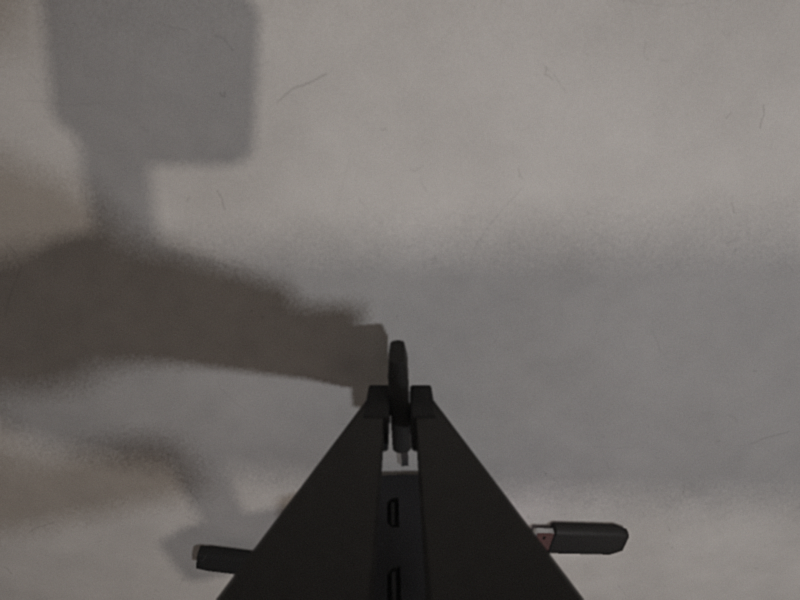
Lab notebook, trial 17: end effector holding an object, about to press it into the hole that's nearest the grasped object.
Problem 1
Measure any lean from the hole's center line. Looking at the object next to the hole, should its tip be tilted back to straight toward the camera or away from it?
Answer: Its tip should be tilted back away from the camera.
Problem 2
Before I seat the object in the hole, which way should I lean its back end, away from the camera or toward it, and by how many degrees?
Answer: Toward the camera, by 2 degrees.
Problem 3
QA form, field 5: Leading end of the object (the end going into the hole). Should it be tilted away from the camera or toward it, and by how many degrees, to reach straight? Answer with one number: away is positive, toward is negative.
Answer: 2°
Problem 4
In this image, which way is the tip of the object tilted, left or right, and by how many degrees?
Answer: Right, 2 degrees
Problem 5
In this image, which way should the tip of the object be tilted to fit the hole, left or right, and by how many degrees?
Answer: Left, 2 degrees
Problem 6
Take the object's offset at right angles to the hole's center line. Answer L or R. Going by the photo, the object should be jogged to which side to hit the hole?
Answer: L
